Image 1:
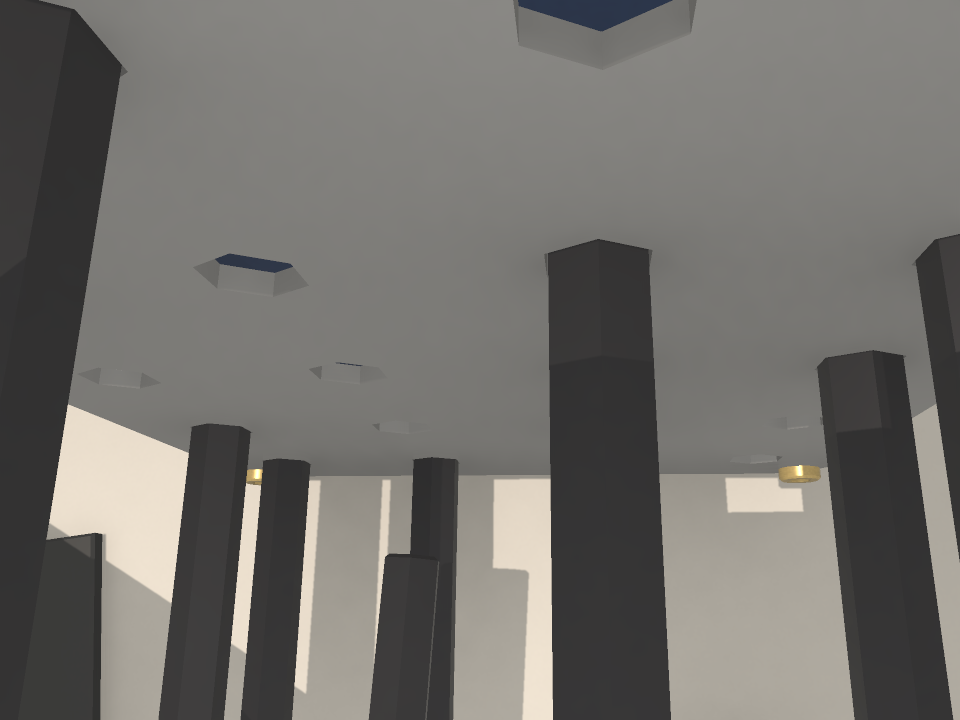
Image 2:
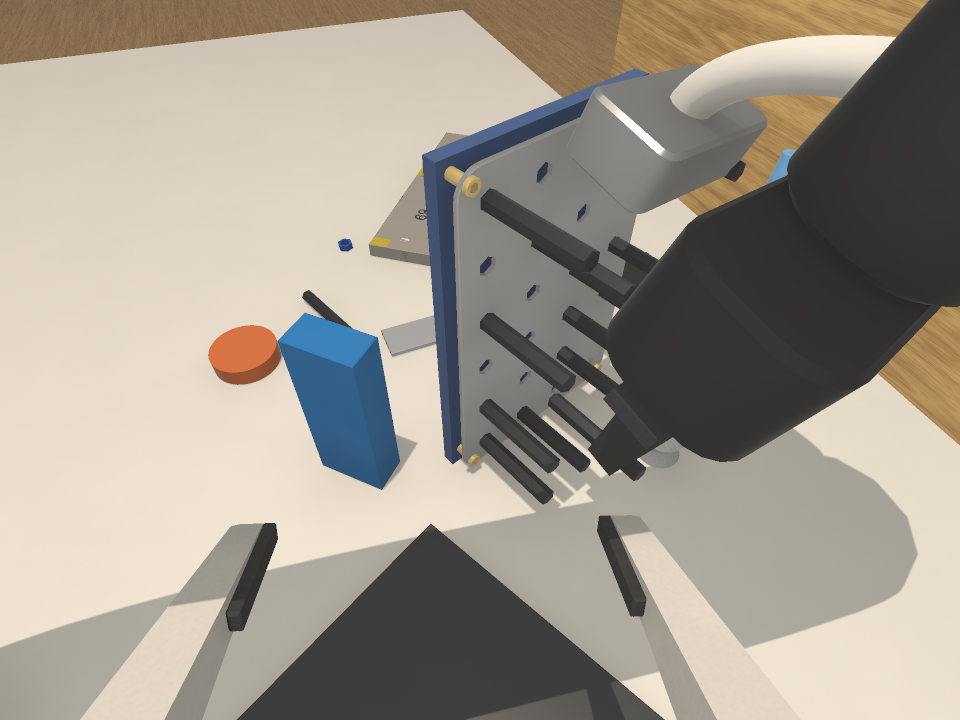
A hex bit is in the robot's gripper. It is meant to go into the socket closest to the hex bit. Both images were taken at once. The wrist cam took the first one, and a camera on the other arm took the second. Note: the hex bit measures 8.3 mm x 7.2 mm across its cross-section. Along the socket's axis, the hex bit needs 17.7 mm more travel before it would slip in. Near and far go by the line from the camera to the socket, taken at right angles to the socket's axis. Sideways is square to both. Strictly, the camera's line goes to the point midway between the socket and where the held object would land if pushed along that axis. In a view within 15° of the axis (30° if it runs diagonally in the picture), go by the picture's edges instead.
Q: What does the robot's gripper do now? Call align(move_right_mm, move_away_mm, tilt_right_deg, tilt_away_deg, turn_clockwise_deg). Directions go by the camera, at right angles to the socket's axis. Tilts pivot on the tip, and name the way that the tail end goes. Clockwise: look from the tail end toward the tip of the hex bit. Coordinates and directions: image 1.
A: align(-2.2, -1.3, 3, 1, -7)
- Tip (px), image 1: (412, 556)
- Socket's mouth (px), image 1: (402, 427)
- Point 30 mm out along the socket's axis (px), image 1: (393, 650)
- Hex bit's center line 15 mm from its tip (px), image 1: (402, 671)
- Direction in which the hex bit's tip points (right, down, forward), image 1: [0.07, -0.95, 0.30]
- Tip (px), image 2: (552, 398)
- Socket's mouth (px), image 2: (525, 377)
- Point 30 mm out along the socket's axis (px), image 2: (569, 413)
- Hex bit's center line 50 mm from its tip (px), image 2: (630, 466)
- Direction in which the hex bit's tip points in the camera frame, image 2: [-0.62, -0.56, 0.55]
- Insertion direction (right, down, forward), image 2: [-0.66, -0.55, 0.51]
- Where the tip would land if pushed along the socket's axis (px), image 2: (527, 378)
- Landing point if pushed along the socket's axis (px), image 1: (417, 429)
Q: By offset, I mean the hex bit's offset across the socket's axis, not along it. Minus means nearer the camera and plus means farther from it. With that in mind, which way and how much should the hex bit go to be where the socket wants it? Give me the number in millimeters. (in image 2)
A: -2.5 mm
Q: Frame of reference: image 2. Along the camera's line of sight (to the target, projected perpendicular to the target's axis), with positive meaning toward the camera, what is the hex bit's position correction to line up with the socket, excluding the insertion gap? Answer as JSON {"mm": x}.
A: {"mm": 2.5}
